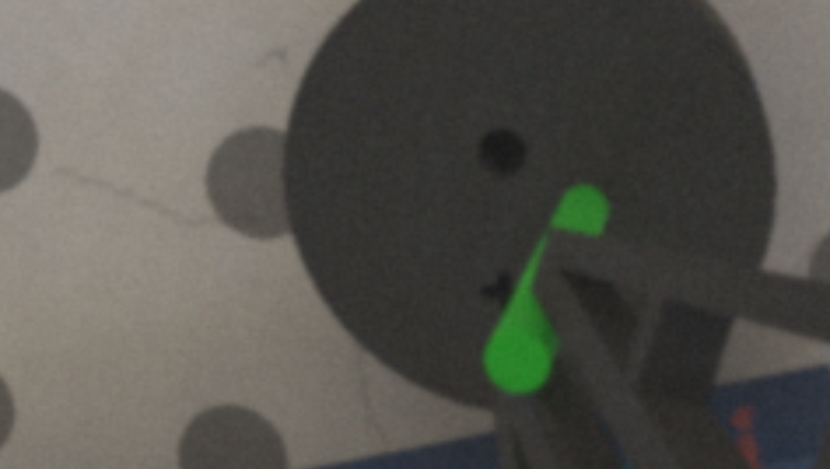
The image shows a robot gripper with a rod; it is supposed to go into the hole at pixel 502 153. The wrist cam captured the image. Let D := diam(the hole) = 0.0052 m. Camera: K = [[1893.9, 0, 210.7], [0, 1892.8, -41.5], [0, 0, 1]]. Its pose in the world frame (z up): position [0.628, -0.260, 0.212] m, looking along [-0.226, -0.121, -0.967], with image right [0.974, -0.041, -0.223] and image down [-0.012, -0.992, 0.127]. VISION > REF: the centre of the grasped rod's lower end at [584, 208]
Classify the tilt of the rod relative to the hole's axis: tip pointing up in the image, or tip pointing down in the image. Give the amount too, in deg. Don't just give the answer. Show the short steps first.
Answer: Tip at [584, 208]
50 mm back along its center line: [530, 330]
If it were straight, that would be at [563, 371]
The difference has a component of 38.3 px up in the image
At about 12.39 px/mm, that's 38.3 / 12.39 = 3.1 mm
Its rear end leans asin(3.1 / 50) = 4° that way, so its tip points down in the image
Answer: down, 4°
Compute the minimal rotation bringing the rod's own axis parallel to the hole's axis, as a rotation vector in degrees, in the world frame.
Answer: [4, 3, 0]
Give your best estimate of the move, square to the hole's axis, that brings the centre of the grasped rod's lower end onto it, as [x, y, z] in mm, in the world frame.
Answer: [-8.3, 5.6, 0.0]
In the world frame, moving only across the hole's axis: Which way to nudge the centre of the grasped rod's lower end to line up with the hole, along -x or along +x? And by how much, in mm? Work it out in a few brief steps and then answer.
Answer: Move right ≈ -8.5 mm, along [1.00, -0.04, 0.00]
Move down in the image ≈ -5.2 mm, along [-0.04, -1.00, 0.00]
x: -8.5 × 1.0 + -5.2 × -0.04 = -8.3 mm
Answer: -x, 8.3 mm
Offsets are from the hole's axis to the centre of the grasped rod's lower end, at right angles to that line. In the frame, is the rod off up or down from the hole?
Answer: down
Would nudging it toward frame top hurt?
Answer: No
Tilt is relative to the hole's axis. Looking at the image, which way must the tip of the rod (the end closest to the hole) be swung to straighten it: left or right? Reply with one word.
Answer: left
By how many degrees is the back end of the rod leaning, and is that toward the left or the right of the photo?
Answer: 3°, toward the left.
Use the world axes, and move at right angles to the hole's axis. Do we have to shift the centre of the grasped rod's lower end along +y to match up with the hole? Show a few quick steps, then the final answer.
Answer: Move right ≈ -8.5 mm, along [1.00, -0.04, 0.00]
Move down in the image ≈ -5.2 mm, along [-0.04, -1.00, 0.00]
y: -8.5 × -0.04 + -5.2 × -1.0 = 5.5 mm
Answer: yes
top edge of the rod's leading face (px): [585, 185]
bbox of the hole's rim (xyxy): [477, 129, 527, 178]
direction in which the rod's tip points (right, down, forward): [0.27, -0.06, 0.96]
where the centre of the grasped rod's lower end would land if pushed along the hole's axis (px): [584, 207]
